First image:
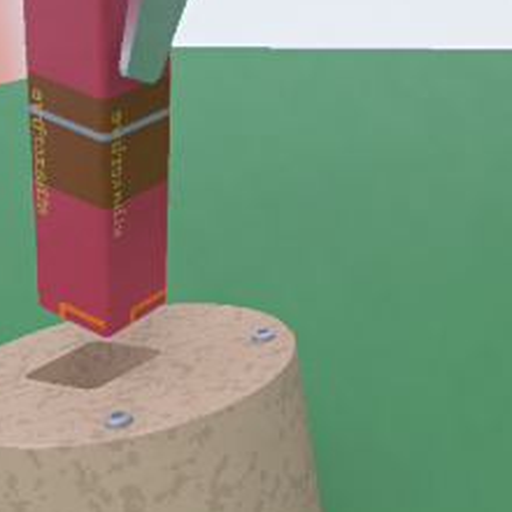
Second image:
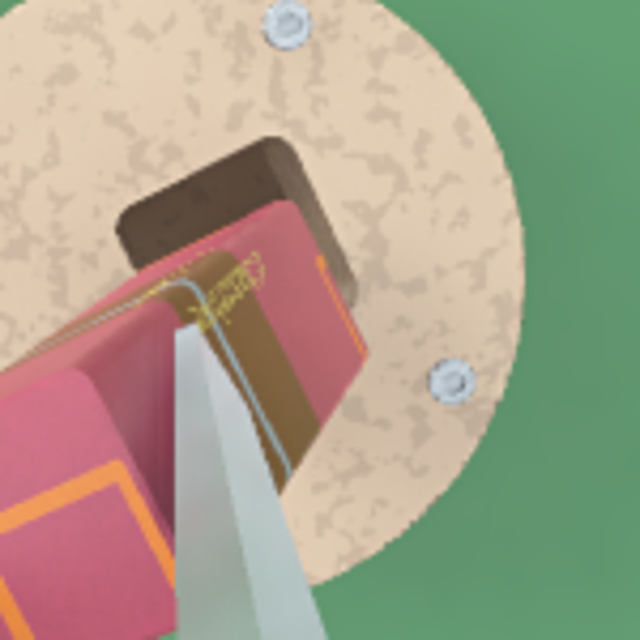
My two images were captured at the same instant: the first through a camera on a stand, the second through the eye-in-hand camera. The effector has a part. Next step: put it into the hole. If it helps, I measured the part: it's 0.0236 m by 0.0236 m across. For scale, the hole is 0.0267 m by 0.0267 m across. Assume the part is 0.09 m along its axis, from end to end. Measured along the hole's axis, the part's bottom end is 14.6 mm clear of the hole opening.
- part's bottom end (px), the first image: [102, 304]
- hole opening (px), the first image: [93, 363]
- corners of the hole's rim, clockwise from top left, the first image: [19, 377], [94, 339], [167, 350], [93, 391]
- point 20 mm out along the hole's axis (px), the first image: [77, 290]
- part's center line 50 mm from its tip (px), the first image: [100, 120]
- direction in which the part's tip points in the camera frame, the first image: [-0.12, 0.80, 0.59]
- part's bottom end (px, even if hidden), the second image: [252, 315]
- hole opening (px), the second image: [237, 260]
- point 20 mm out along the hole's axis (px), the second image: [253, 275]
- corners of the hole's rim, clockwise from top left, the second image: [106, 216], [284, 126], [367, 303], [191, 389]
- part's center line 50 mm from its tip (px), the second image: [151, 418]
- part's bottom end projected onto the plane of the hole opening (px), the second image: [241, 302]
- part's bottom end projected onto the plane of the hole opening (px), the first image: [114, 357]
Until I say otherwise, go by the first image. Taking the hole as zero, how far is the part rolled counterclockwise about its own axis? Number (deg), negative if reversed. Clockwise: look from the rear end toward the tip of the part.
1.8
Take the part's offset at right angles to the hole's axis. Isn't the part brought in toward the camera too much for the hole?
No
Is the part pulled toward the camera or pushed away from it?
pushed
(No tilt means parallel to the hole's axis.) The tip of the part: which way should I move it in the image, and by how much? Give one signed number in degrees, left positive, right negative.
-9.4°
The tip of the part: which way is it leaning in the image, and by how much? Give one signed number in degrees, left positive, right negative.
9.4°
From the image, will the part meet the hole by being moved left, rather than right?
Yes
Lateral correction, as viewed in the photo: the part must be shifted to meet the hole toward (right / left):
Left
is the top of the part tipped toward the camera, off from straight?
yes
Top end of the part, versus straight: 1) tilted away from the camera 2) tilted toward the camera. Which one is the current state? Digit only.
2
